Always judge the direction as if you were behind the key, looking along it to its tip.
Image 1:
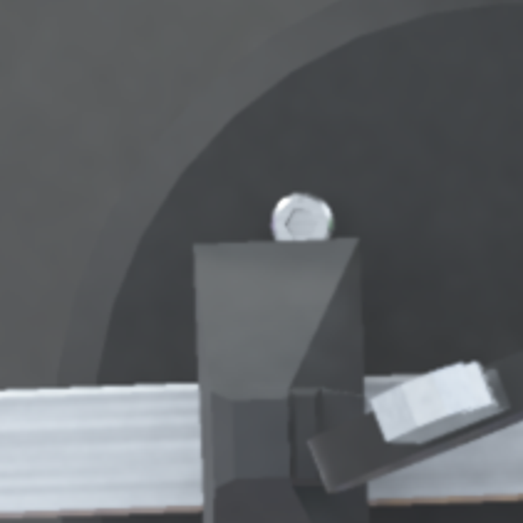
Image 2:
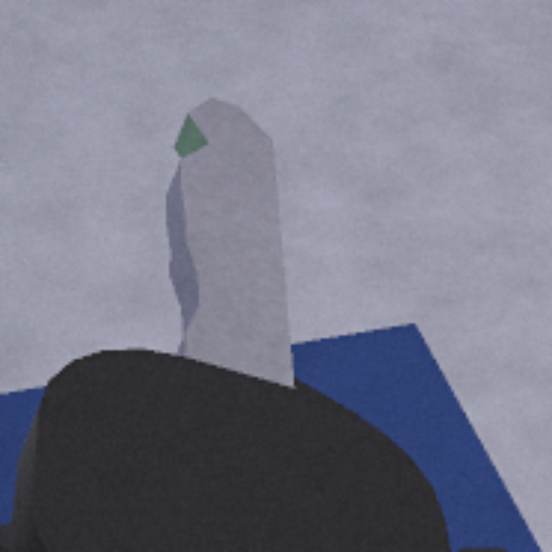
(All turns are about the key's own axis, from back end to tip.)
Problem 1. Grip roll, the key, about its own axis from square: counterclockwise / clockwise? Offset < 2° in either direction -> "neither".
Clockwise
